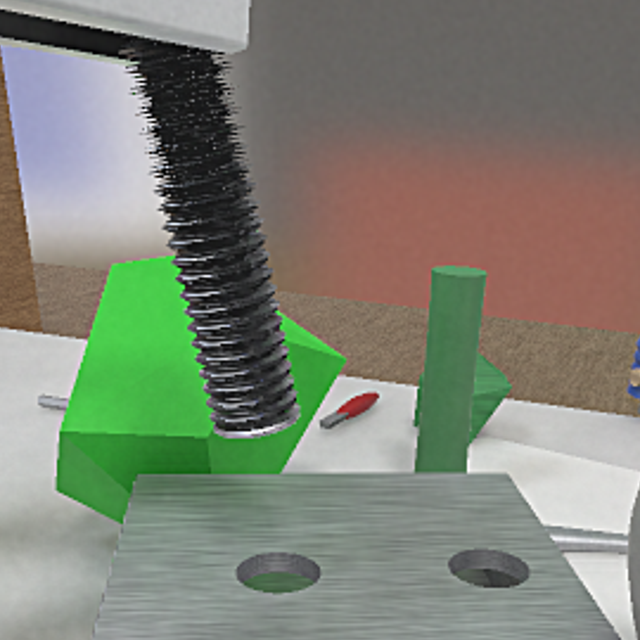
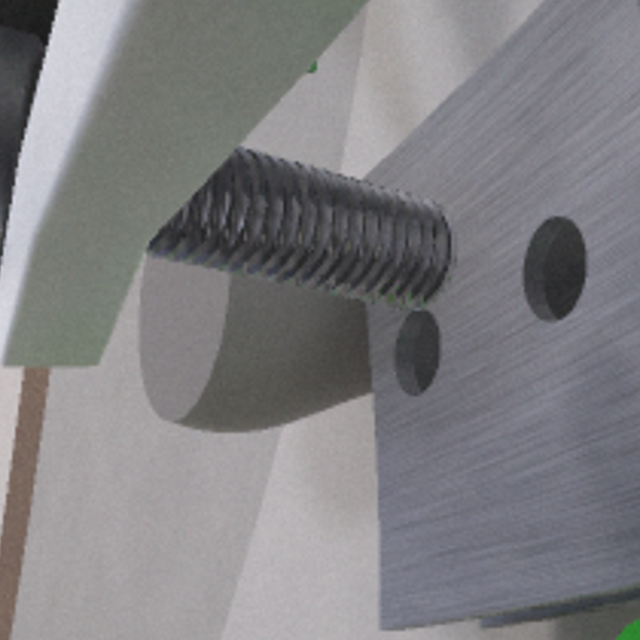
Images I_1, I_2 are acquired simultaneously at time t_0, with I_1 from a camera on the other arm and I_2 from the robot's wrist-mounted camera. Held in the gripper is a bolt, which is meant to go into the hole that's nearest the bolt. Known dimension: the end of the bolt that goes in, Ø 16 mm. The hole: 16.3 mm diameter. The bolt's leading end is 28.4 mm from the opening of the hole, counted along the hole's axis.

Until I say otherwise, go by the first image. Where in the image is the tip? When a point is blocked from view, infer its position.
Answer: [257, 423]
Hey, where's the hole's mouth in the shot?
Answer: [278, 571]
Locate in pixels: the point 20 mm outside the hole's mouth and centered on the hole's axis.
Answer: [277, 473]
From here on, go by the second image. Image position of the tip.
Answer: [421, 256]
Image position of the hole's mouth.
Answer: [553, 269]
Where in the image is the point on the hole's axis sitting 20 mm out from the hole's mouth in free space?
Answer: [453, 253]
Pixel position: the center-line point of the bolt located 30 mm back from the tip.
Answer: [251, 213]
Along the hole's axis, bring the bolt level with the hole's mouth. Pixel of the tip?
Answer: [569, 278]
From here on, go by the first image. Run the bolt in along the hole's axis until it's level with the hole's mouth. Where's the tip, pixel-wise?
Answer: [260, 565]
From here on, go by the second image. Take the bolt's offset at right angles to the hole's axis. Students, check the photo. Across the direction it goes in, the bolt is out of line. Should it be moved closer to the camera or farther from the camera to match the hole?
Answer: Farther
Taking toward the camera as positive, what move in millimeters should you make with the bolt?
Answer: -4 mm
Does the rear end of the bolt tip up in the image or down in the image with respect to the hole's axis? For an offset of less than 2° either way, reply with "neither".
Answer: Up
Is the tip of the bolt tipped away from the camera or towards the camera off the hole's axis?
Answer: Away
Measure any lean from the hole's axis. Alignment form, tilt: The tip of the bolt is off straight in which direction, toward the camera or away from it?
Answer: The tip is off straight by 10° away from the camera.
